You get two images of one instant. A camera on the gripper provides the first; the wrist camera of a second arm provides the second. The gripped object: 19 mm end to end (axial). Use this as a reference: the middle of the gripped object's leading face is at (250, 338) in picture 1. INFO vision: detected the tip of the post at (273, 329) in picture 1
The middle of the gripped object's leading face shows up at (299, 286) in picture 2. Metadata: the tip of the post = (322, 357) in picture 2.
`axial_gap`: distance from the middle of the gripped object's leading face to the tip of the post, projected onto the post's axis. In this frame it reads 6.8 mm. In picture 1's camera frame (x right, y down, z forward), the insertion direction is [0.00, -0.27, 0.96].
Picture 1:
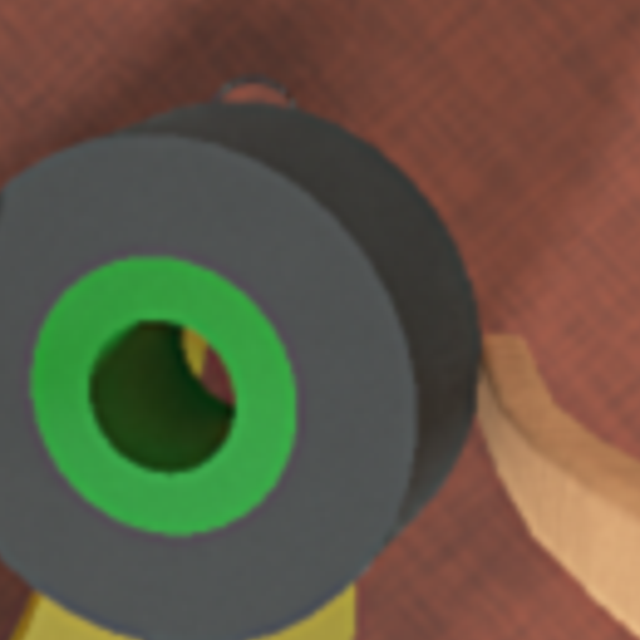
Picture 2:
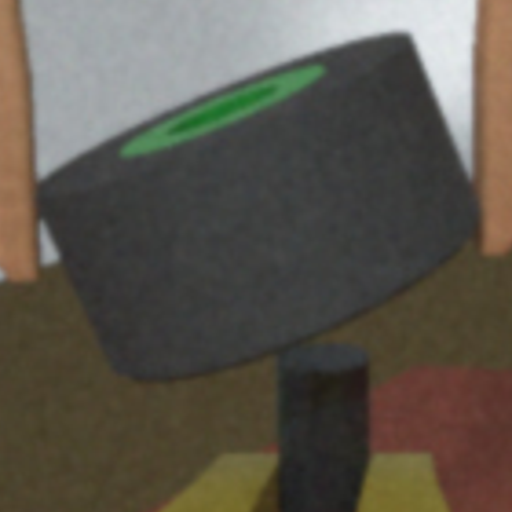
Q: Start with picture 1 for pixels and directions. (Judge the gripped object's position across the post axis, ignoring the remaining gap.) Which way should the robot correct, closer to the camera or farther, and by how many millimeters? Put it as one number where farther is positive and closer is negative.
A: +1.3 mm

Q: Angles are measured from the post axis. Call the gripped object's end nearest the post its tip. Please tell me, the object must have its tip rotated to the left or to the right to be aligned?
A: To the left.

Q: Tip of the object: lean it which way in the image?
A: Left

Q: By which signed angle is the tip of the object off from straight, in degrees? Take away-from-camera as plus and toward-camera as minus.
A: +4°

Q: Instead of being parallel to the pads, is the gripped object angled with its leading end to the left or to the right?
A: Right
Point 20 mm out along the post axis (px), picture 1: (280, 402)
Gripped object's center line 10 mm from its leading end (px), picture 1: (204, 368)
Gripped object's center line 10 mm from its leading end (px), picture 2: (258, 192)
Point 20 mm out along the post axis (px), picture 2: (318, 152)
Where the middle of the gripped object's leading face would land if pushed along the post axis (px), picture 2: (300, 354)
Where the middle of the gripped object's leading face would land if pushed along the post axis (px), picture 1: (249, 316)

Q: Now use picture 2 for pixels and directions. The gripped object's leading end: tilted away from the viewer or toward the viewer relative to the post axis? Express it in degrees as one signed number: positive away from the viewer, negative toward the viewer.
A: 1
